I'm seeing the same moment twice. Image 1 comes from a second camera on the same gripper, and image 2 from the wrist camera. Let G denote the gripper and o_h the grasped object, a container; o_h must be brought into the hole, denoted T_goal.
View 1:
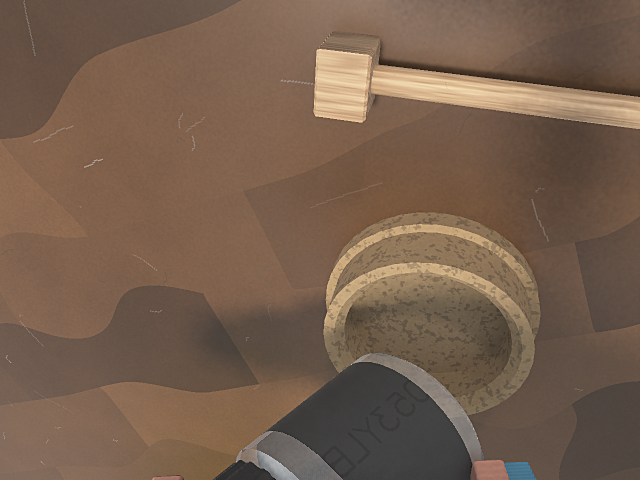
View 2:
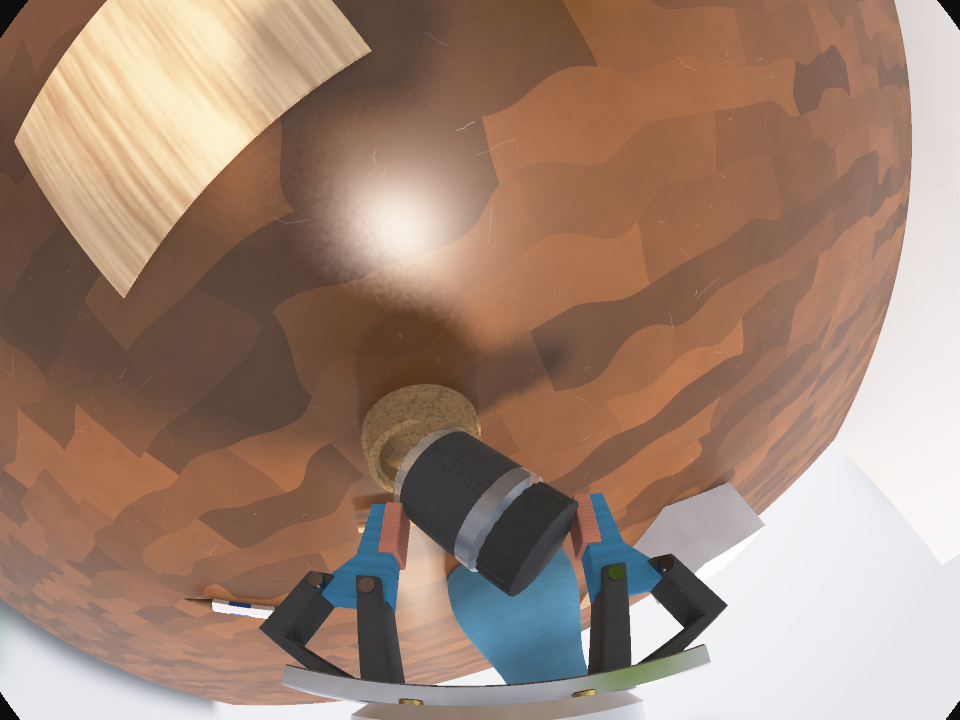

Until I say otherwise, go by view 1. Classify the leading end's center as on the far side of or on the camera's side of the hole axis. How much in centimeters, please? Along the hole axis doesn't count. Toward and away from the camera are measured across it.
far side, 0.9 cm
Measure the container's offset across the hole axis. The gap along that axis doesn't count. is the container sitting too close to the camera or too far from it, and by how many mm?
too far from the camera, 9 mm
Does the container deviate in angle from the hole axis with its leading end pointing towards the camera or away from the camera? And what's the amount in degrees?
0 deg
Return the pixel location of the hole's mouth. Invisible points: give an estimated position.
(424, 347)
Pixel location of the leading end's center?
(416, 421)
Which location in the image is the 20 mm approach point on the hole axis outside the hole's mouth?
(416, 419)
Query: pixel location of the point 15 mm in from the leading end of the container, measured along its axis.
(370, 465)
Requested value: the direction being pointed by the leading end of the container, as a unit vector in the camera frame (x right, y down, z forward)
[0.71, -0.41, 0.58]
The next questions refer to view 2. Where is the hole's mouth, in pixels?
(427, 461)
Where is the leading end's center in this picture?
(430, 469)
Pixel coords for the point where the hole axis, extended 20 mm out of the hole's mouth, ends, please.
(437, 501)
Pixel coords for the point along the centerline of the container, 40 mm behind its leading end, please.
(523, 535)
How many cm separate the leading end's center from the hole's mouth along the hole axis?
1.3 cm
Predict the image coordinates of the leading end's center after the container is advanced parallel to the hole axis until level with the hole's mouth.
(424, 444)
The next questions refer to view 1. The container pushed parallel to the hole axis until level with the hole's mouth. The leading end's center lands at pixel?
(421, 377)
